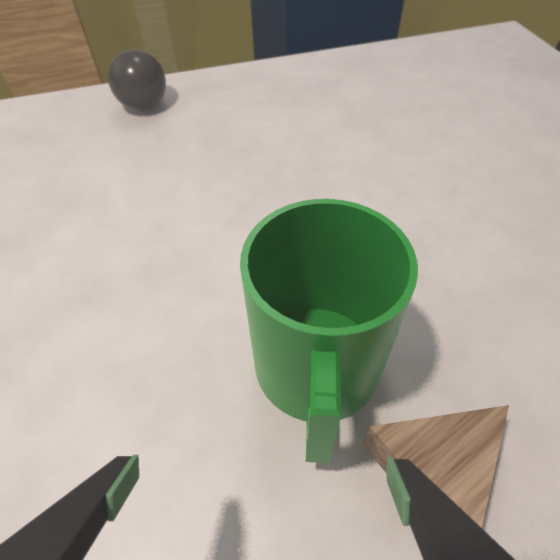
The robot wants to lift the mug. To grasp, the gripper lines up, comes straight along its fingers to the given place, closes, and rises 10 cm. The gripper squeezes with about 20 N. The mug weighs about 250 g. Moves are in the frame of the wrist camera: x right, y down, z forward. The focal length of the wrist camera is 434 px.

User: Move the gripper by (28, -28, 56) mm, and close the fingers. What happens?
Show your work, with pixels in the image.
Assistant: Open fingertips: (236, 356) and (416, 357)
Their height above the table: 68 mm
Way in: clear.
The fingers overlap it by 35 mm from their tips.
Width at the pads: 22 mm
Once gripped, the pads press on it head-on.
Weight: about 250 g
Center of mass: (321, 334)
The pads can hold that.
Answer: It's held firmly, and lifts cleanly.

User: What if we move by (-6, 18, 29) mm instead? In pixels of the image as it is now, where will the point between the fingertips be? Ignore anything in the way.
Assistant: (250, 480)

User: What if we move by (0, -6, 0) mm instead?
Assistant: (262, 450)

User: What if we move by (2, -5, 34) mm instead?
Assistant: (269, 420)

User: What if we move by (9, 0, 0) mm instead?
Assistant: (287, 467)

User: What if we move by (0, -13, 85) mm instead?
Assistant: (268, 375)

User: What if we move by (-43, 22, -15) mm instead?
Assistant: (119, 558)

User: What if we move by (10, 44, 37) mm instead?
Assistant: (288, 531)

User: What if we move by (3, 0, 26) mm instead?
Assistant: (271, 438)
